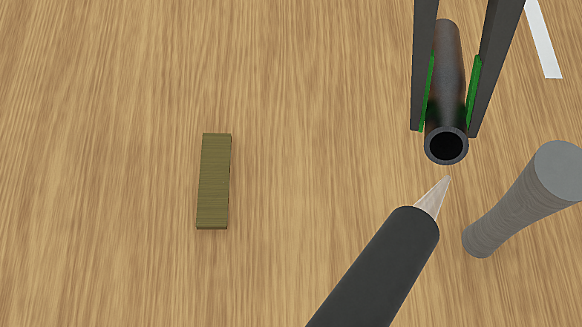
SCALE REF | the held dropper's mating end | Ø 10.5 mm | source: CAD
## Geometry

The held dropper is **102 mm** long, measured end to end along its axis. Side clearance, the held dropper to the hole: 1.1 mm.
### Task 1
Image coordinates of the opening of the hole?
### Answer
(446, 146)

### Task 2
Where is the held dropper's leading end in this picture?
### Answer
(447, 177)

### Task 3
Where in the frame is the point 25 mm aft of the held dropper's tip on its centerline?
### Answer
(422, 216)

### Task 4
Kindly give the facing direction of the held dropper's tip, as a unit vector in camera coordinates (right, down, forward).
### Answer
[0.46, -0.47, 0.75]

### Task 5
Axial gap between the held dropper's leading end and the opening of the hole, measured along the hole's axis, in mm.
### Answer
23.0 mm

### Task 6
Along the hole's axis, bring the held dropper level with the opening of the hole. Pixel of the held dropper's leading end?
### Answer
(446, 145)

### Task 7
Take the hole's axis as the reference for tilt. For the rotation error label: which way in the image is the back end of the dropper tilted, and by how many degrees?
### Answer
Left, 19.1°

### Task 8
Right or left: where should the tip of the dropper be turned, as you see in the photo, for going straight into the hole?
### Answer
left

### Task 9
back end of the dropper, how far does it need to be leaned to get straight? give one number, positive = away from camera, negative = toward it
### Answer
+3.0°

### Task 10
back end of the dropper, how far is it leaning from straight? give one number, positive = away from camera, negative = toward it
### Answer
-3.0°

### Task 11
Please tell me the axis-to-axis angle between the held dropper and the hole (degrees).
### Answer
19.4
